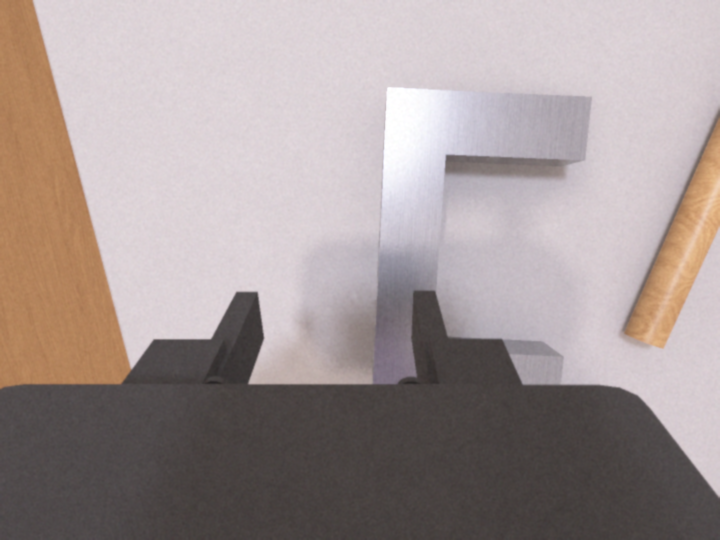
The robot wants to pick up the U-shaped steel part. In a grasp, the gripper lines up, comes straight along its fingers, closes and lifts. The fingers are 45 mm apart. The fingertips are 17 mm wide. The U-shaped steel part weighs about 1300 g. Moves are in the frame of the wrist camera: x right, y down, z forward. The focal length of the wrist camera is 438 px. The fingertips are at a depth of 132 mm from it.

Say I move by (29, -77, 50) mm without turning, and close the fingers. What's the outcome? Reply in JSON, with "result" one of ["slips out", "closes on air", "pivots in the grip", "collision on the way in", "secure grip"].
{"result": "closes on air"}
